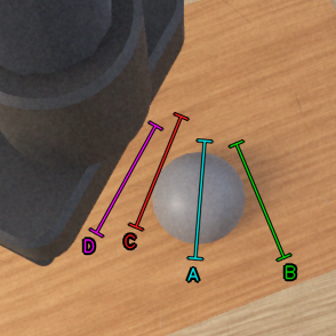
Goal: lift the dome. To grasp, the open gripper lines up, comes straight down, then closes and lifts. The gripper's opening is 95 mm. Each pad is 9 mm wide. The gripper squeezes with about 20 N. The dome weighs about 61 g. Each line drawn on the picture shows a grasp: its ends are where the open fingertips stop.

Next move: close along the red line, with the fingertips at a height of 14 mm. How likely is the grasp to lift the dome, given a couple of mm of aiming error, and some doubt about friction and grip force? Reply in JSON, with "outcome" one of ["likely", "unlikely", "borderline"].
{"outcome": "unlikely"}
